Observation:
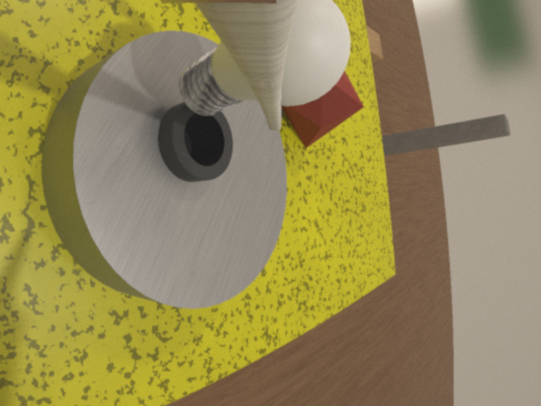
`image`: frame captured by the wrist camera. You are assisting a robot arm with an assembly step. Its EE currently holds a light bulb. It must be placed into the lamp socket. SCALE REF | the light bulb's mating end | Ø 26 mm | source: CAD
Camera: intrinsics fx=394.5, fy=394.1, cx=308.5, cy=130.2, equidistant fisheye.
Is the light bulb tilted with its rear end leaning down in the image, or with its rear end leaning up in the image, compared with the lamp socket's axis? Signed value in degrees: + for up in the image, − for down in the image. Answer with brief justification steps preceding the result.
Leading end at (201, 90)
50 mm back along its center line: (278, 49)
If it were straight, that would be at (289, 60)
The difference has a component of 13.2 px up in the image
At about 2.6 px/mm, that's 13.2 / 2.6 = 5.1 mm
Its rear end leans asin(5.1 / 50) = 6° that way, so its leading end points down in the image
Answer: 6
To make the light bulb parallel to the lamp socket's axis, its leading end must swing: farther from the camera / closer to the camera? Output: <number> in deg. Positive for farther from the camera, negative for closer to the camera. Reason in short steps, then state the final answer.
If it were straight, the light bulb would be seen about 45° from end-on
It's seen about 41° from end-on
Its rear end leans 45 - 41 = 4° closer to the camera, so its leading end points farther from the camera
Answer: -4
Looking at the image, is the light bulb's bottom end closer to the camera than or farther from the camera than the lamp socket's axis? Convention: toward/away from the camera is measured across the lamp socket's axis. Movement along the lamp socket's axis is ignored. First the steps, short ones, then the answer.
Leading end at (201, 90), lamp socket at (205, 138)
Gap along the axis ≈ 9.5 mm
Pushed straight in, it lands at (187, 94)
Its miss has a component of 4.8 px closer to the camera
Scale that way ≈ 1.51 px/mm
Offset = 4.8 / 1.51 = 3.2 mm
Answer: Closer
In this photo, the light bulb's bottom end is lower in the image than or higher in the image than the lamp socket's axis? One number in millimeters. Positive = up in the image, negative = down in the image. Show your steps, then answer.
Leading end at (201, 90), lamp socket at (205, 138)
Gap along the axis ≈ 9.5 mm
Pushed straight in, it lands at (187, 94)
Its miss has a component of 47.2 px up in the image
Scale that way ≈ 2.09 px/mm
Offset = 47.2 / 2.09 = 22.6 mm
Answer: 22.6
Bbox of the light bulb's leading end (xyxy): [179, 66, 220, 114]
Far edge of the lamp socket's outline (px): (223, 132)
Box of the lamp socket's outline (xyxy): [184, 111, 224, 166]
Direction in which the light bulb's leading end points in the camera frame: [-0.76, 0.24, 0.60]
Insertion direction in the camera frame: [-0.84, 0.16, 0.52]
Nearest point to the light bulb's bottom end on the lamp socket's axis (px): (218, 135)
